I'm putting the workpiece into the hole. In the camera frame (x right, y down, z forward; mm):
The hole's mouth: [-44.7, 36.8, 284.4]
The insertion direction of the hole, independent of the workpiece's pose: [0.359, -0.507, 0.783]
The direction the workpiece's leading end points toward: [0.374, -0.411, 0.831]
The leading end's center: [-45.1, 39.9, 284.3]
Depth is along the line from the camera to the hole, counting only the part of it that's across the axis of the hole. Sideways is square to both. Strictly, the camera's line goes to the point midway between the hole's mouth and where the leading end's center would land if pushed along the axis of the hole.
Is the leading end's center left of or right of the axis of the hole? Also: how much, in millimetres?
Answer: 1.7 mm right
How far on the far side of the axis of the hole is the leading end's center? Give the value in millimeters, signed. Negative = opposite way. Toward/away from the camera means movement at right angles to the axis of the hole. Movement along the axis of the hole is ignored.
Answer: 2.0
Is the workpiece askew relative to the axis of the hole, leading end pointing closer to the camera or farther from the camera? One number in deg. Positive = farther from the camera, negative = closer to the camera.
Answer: 5
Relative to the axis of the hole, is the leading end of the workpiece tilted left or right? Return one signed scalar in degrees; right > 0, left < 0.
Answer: 4
